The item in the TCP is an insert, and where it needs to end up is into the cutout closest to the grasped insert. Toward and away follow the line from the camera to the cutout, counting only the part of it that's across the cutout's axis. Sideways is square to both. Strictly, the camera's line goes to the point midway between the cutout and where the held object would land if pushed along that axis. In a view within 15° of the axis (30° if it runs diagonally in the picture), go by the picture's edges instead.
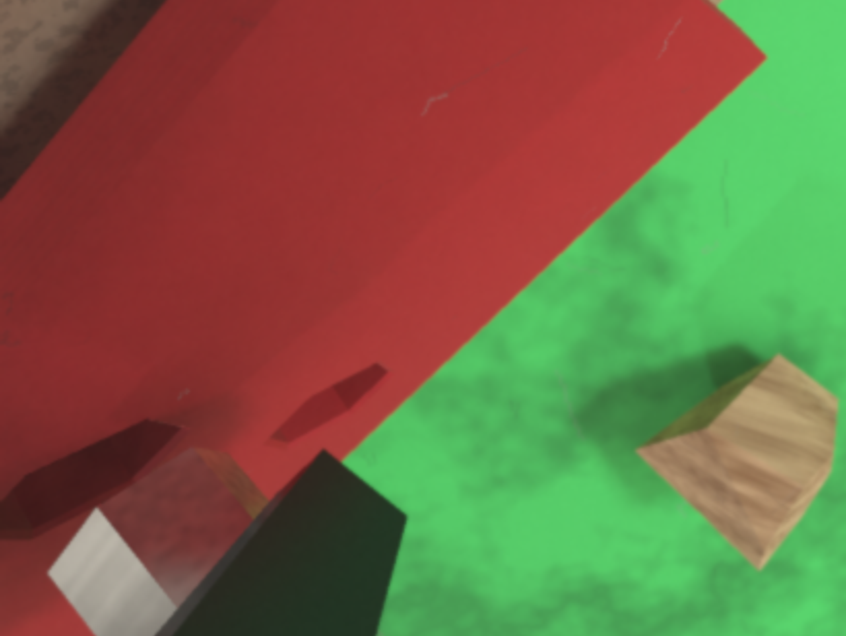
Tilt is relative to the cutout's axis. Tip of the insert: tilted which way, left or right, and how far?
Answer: 7° to the left
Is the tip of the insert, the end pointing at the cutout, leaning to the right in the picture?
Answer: No
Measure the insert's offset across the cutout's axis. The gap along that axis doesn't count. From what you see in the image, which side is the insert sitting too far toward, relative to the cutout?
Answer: The right
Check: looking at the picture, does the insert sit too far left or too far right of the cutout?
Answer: Too far right
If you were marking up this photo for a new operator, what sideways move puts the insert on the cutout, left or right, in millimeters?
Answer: Left, 2.4 mm
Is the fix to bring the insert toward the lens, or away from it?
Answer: Away from the lens, 2.5 mm.
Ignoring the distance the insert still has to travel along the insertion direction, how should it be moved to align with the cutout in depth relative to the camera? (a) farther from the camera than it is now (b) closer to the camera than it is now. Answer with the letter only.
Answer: a
